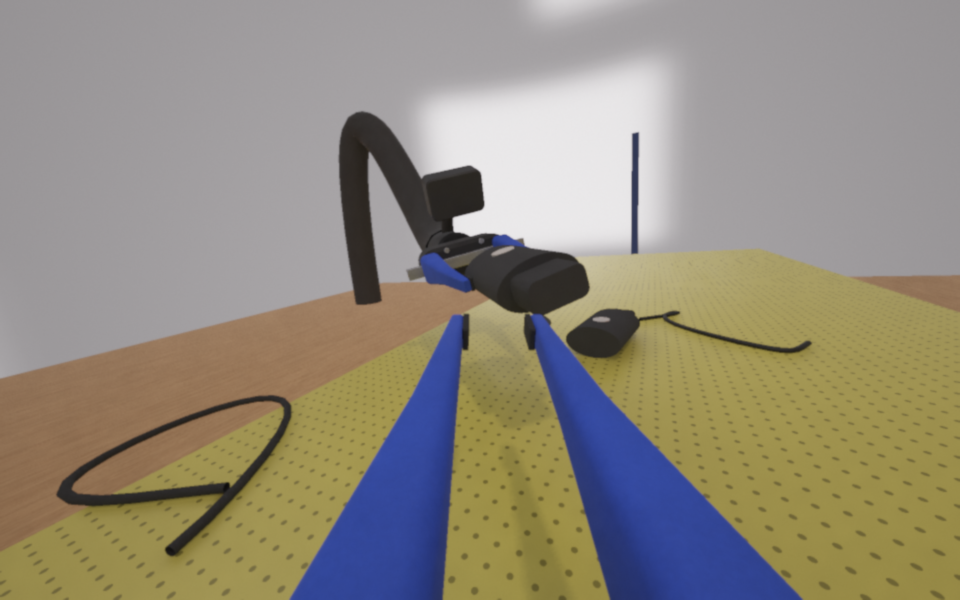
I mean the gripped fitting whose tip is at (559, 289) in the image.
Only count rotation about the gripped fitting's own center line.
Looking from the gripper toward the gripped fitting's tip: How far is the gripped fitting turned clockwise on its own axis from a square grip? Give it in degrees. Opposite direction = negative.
6
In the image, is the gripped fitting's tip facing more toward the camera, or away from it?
toward
